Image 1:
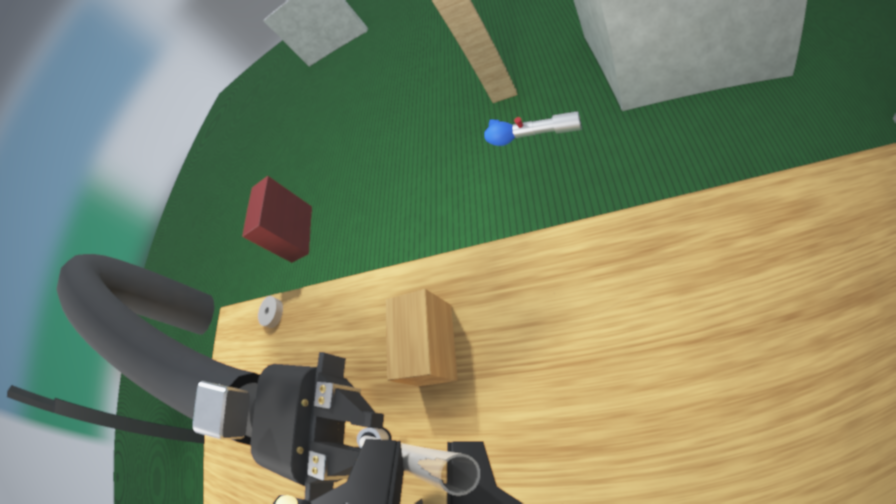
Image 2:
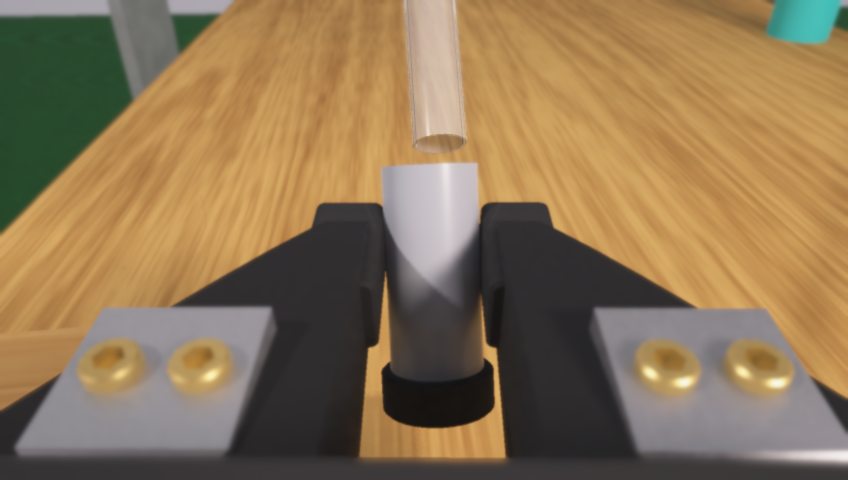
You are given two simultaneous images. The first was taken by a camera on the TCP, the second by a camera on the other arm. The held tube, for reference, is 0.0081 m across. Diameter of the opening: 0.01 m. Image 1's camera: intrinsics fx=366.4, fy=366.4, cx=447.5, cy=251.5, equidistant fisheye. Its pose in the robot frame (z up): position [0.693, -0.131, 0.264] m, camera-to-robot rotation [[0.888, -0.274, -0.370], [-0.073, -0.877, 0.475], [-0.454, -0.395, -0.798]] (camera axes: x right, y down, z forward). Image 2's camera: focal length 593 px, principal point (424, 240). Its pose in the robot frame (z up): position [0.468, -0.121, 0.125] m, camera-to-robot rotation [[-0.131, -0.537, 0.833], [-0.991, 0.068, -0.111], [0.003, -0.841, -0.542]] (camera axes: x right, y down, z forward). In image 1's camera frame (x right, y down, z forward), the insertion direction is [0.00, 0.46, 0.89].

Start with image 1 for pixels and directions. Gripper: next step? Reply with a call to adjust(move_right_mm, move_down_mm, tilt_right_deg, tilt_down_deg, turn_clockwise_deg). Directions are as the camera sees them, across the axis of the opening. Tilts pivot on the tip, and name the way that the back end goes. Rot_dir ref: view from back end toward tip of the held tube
adjust(0.5, -1.7, -18, 0, 0)
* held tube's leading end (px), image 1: (366, 442)
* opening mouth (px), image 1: (368, 439)
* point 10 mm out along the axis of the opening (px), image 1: (365, 440)
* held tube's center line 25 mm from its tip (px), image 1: (371, 444)
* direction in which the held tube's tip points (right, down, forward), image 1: [-0.31, 0.45, 0.84]
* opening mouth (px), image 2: (428, 165)
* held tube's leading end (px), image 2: (439, 144)
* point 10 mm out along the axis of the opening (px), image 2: (426, 97)
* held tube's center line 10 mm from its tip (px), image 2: (435, 82)
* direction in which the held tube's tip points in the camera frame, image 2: [0.06, 0.98, -0.21]
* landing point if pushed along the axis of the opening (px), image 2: (440, 164)
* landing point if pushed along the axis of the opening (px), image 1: (367, 442)
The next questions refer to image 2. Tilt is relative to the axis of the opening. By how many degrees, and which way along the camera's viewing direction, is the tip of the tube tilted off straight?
18° toward the camera
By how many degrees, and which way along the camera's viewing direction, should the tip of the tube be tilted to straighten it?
18° away from the camera
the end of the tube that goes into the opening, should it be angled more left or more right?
left
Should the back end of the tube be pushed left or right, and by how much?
Right, 2°
